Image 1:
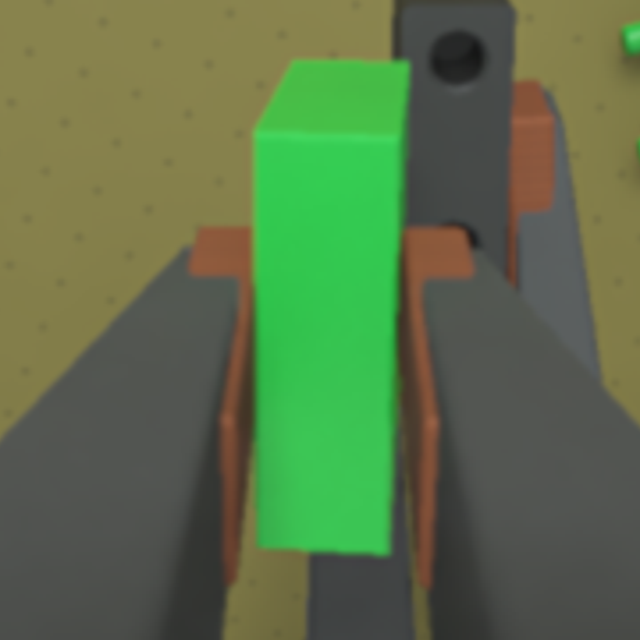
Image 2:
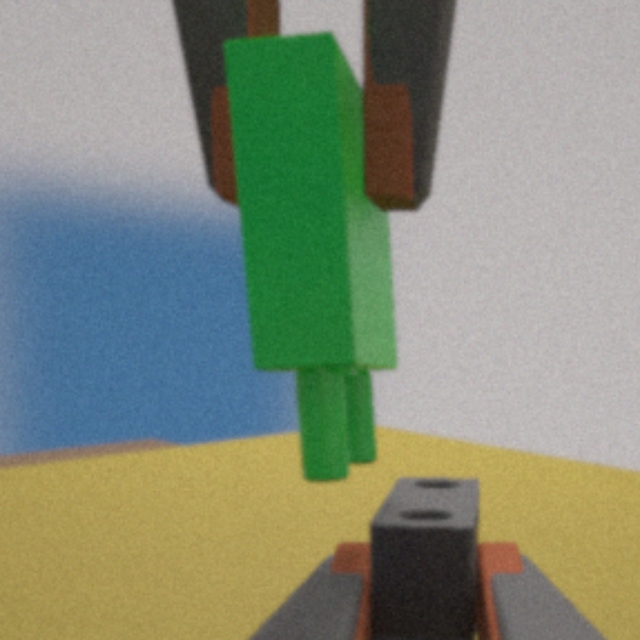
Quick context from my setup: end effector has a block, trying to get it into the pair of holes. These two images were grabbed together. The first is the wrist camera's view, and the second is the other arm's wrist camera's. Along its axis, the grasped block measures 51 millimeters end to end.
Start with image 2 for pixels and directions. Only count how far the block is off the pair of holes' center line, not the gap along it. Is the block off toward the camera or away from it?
toward
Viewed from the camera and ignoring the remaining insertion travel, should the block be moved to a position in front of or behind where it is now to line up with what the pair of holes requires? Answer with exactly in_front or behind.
behind
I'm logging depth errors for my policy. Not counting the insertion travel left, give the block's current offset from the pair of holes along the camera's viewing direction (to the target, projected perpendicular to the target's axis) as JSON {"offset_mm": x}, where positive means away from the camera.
{"offset_mm": -3}
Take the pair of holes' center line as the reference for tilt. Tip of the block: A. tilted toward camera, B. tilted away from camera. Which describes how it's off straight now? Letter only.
A
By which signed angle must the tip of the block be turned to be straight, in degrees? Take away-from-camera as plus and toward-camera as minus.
+3.8°
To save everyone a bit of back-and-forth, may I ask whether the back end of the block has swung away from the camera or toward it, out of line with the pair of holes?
Away
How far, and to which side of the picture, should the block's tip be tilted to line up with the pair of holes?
3.4° to the left
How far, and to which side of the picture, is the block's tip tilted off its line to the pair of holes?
3.4° to the right
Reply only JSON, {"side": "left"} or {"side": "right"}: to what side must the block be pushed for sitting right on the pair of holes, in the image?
{"side": "right"}
